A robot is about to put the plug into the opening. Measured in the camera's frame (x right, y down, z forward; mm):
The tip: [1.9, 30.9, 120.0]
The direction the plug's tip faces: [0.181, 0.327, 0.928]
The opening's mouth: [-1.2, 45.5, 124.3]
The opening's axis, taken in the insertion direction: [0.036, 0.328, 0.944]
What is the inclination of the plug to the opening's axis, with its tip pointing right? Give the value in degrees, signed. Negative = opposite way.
8
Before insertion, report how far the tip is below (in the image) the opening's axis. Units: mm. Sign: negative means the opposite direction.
-12.4
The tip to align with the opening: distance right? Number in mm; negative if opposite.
-3.3
